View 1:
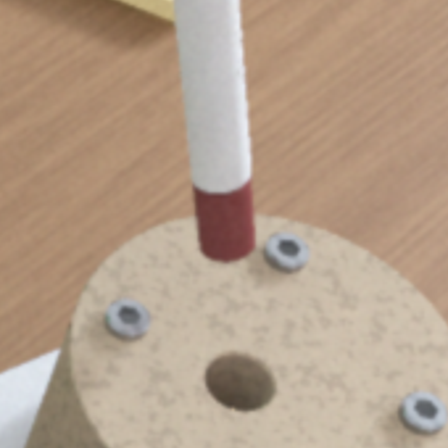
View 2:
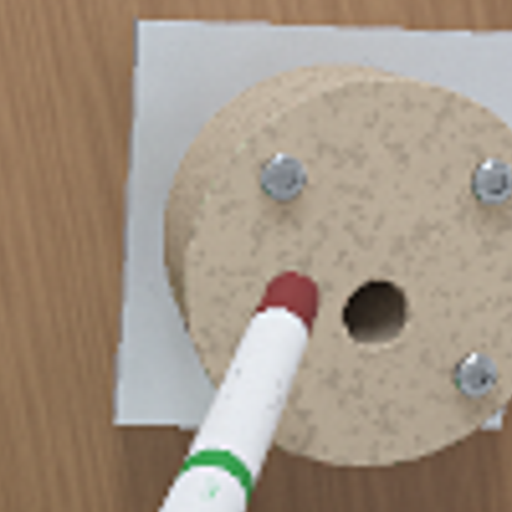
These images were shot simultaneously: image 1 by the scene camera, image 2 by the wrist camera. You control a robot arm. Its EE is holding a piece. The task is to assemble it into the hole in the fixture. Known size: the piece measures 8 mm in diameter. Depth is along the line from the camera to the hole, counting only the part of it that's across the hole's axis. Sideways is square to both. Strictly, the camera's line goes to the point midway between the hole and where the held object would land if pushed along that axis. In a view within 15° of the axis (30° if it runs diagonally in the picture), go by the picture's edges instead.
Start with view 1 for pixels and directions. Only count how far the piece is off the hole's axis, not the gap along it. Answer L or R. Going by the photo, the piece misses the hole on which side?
L
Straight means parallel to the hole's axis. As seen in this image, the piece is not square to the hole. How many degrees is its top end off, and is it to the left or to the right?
21 degrees, to the left
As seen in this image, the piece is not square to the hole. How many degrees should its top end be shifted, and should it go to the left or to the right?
21 degrees, to the right
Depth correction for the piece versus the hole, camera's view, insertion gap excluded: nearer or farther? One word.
nearer
